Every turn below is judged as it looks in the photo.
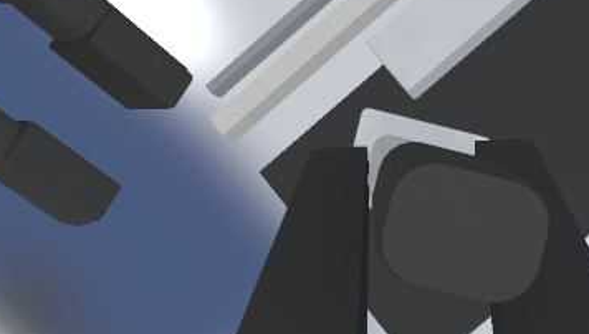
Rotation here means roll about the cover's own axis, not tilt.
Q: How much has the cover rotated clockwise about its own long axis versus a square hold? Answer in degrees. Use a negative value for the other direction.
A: 16.9
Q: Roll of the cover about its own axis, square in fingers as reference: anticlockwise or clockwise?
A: Clockwise
